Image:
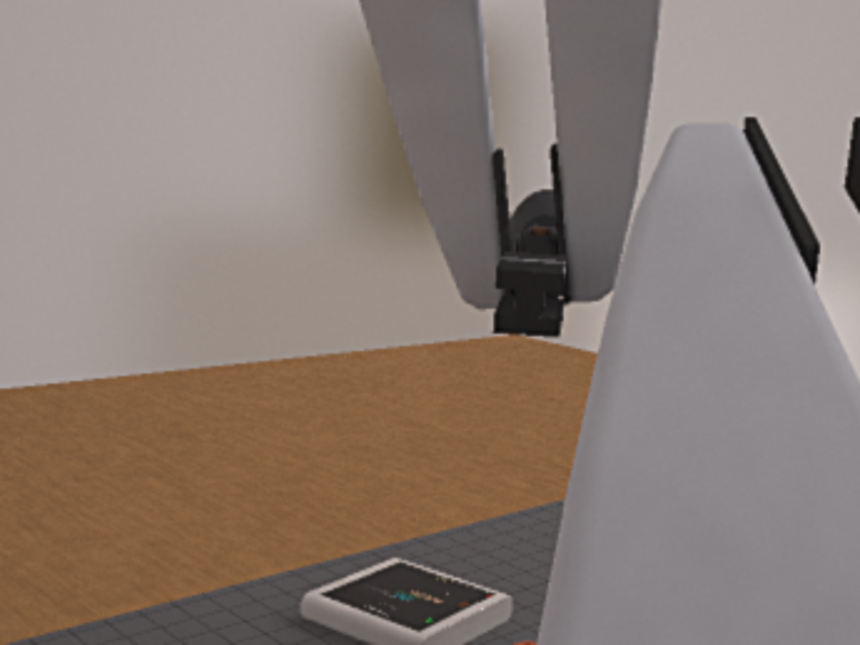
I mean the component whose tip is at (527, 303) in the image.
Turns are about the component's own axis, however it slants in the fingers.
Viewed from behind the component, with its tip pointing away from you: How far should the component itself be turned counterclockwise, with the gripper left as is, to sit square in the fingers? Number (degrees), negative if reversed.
-8.1
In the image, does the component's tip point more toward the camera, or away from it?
Toward
